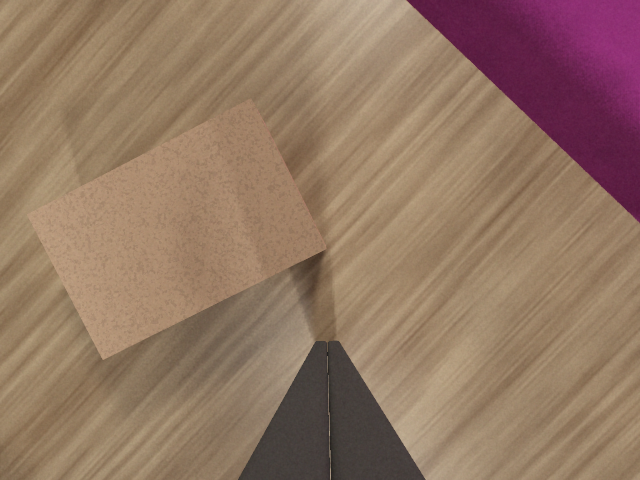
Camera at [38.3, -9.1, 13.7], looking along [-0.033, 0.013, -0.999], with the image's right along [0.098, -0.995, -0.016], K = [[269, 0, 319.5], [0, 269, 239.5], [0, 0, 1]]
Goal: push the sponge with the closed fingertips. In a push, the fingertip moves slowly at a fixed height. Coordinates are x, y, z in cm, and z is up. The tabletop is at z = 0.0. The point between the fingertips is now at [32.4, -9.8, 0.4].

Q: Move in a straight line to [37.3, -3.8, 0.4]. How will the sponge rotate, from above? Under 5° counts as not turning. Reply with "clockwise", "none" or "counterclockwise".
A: none

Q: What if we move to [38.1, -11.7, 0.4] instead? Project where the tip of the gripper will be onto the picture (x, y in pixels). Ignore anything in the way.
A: [376, 241]

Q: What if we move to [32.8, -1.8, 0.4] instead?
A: [169, 327]
